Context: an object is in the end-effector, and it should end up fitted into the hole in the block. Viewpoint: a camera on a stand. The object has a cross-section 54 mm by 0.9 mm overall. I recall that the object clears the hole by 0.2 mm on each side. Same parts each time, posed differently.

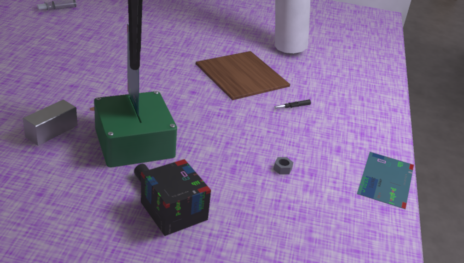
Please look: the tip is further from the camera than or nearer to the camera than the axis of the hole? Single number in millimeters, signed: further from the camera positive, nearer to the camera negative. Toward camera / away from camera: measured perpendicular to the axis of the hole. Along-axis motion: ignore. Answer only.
9.3
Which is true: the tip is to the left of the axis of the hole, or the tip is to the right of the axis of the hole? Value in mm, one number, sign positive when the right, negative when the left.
-2.3
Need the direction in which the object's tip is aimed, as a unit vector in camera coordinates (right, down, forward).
[-0.10, 0.81, 0.58]

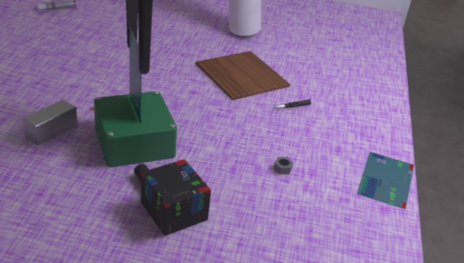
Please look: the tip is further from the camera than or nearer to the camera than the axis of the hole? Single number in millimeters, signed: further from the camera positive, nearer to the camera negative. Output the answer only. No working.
0.0
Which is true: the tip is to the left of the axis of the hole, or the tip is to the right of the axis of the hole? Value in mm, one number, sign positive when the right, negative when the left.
0.0
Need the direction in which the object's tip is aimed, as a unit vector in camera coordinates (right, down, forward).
[-0.10, 0.81, 0.58]

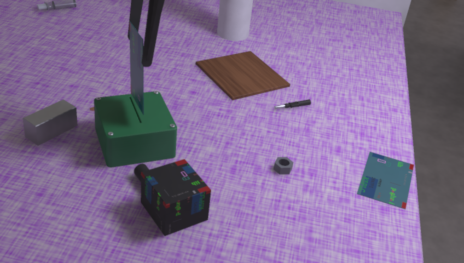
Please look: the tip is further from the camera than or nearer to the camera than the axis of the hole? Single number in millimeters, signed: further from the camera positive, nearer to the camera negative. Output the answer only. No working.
-8.8
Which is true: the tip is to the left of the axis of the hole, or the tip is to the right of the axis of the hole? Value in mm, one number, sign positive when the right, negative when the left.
2.2
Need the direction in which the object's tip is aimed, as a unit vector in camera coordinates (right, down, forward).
[-0.07, 0.86, 0.50]

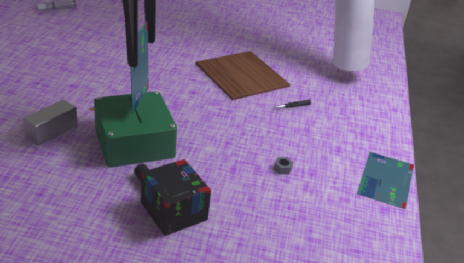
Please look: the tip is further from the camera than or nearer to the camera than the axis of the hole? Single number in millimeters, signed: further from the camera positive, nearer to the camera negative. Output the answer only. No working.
1.6
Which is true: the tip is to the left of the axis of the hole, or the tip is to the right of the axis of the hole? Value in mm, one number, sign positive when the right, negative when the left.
6.3
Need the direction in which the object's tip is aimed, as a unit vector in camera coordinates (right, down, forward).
[-0.07, 0.81, 0.59]

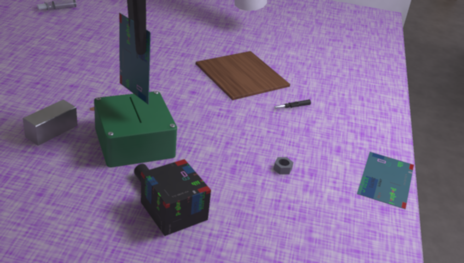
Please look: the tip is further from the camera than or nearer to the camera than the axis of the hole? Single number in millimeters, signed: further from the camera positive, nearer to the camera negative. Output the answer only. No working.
-2.8
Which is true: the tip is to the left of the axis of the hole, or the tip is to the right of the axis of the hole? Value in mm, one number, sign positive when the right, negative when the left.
-1.4
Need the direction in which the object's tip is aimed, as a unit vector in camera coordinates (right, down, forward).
[-0.11, 0.82, 0.57]

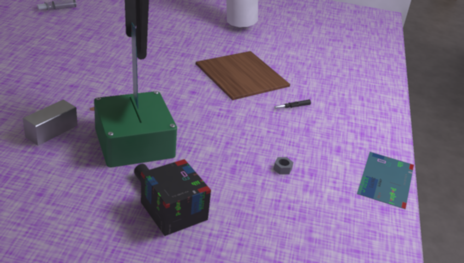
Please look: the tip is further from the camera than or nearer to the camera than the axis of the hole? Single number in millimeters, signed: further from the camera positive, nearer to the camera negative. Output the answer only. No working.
-4.5
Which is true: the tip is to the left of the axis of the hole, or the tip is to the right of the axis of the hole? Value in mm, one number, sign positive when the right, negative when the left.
0.7
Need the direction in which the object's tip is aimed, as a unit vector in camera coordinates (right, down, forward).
[-0.02, 0.95, 0.30]

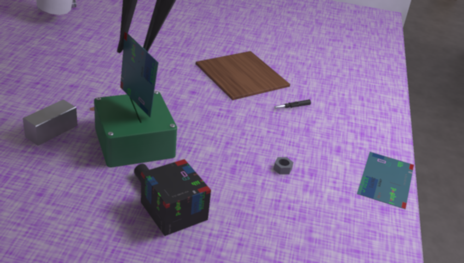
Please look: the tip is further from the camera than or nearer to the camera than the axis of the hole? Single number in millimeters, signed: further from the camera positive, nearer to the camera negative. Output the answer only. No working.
0.0
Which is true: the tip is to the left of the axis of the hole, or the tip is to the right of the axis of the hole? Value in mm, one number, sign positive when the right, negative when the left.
0.0
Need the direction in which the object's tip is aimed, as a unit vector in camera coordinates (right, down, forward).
[-0.20, 0.62, 0.76]

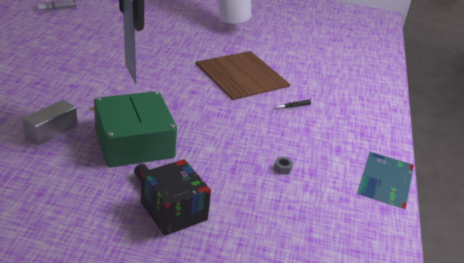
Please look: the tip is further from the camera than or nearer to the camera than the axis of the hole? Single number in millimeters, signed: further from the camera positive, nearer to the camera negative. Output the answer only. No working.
0.8
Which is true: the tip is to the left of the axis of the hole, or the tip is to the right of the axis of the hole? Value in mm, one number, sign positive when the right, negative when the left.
-5.0
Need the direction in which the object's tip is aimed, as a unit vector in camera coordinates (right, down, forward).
[-0.06, 0.87, 0.50]
